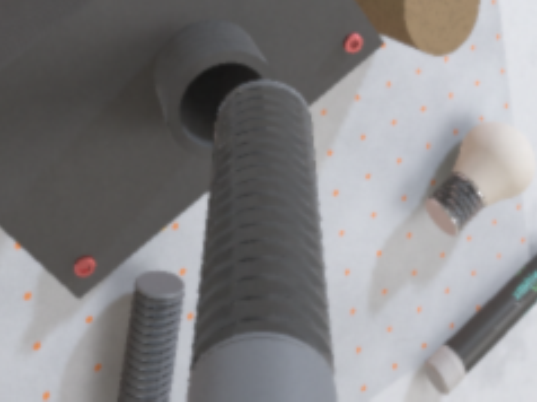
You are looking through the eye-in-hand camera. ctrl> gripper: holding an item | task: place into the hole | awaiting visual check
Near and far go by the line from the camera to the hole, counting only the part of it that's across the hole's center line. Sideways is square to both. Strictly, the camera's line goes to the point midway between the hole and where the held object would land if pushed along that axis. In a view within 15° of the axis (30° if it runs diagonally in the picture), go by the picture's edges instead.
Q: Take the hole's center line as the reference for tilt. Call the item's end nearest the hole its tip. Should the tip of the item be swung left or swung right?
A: It should be swung left.
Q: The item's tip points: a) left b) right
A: b
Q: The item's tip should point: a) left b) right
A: a
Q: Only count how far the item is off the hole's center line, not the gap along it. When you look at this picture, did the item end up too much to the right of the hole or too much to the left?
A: right
